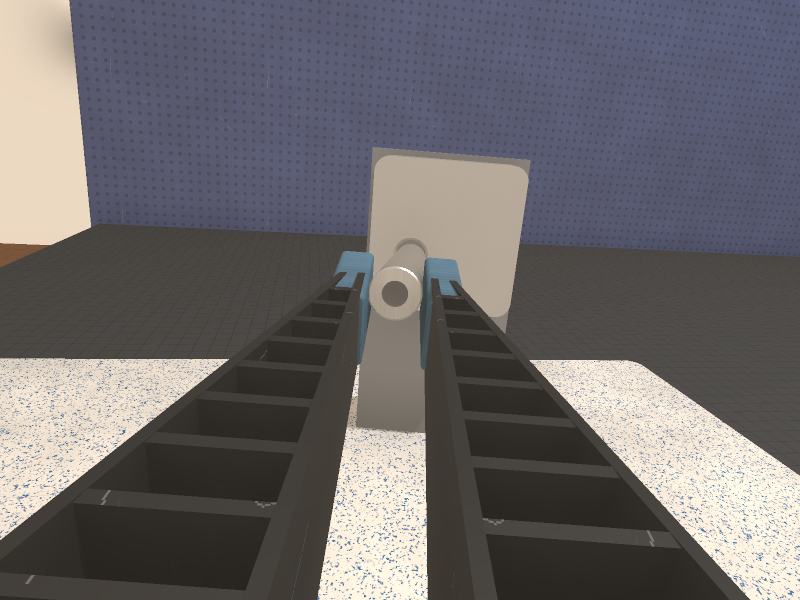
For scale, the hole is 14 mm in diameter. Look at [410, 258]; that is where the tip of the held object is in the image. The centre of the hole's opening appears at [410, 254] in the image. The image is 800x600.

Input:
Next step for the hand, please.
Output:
Swing the held object's rear end 8 degrees down in the image, pivoting on its tip. Move the held object 0.8 mm down in the image. Then guide it straight in.
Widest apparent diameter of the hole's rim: 29 px
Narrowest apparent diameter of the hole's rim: 28 px
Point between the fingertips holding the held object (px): [397, 285]
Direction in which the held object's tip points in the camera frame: [0.05, -0.16, 0.99]
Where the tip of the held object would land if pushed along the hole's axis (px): [410, 253]
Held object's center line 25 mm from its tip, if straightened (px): [409, 272]
